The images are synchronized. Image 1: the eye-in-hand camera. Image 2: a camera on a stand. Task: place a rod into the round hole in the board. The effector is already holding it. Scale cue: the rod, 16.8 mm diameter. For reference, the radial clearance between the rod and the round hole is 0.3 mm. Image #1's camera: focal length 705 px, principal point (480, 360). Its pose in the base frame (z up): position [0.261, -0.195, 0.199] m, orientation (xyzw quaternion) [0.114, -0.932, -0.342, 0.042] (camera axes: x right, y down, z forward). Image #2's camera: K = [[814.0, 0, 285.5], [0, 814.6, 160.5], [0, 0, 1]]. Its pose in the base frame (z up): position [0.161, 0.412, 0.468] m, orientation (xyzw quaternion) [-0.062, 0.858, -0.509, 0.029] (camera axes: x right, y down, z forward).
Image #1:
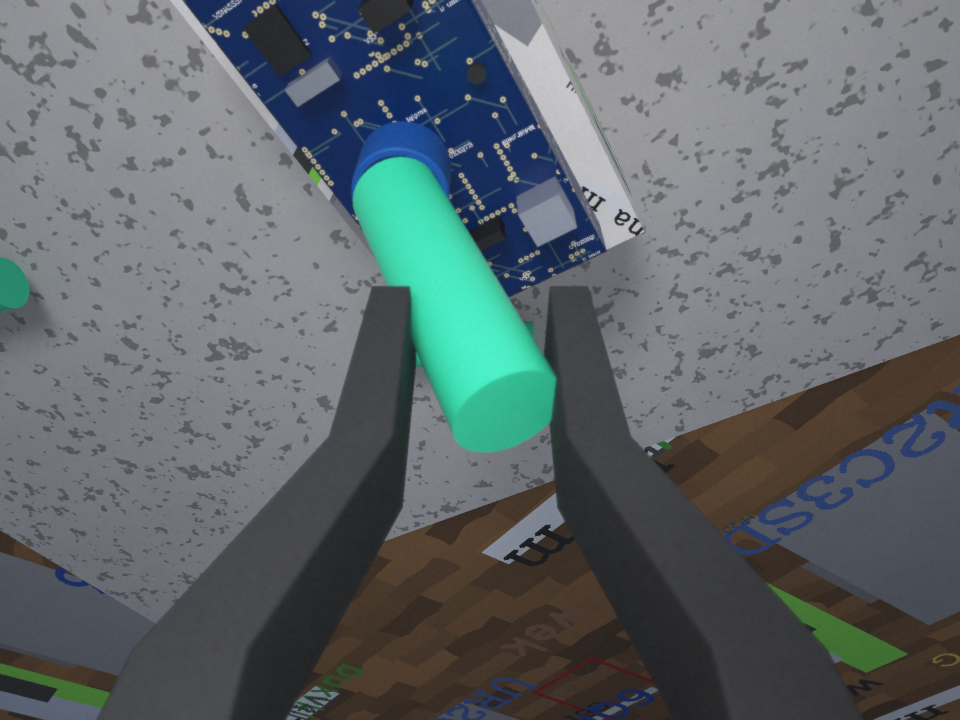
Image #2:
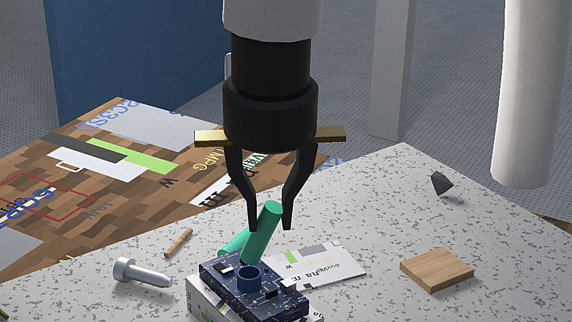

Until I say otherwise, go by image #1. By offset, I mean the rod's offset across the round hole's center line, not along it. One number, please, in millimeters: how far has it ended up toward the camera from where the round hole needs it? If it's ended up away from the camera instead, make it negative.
+5.0 mm
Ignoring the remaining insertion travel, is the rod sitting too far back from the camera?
No.
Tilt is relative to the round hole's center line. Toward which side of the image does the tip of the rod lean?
Left
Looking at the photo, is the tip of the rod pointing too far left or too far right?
It's pointing too far left.
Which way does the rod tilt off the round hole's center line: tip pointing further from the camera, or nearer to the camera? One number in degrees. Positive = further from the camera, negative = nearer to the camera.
-1
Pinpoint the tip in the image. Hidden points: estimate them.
(395, 197)
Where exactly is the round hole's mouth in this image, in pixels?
(400, 195)
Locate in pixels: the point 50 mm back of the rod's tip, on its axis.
(491, 380)
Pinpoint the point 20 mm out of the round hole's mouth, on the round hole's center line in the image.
(391, 245)
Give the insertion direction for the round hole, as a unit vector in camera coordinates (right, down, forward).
[0.00, -0.65, 0.76]
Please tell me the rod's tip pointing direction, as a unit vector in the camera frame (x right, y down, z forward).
[-0.36, -0.68, 0.64]
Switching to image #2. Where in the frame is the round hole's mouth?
(249, 272)
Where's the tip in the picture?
(249, 258)
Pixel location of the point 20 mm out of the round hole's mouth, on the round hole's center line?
(248, 252)
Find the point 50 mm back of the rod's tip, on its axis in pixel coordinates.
(271, 213)
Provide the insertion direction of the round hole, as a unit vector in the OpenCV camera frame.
[-0.01, 0.88, 0.48]
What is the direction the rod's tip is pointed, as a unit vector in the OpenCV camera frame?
[-0.38, 0.78, 0.51]
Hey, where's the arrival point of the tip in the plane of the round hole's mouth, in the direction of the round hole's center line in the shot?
(249, 268)
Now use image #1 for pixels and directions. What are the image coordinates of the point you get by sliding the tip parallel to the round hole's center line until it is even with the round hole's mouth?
(400, 172)
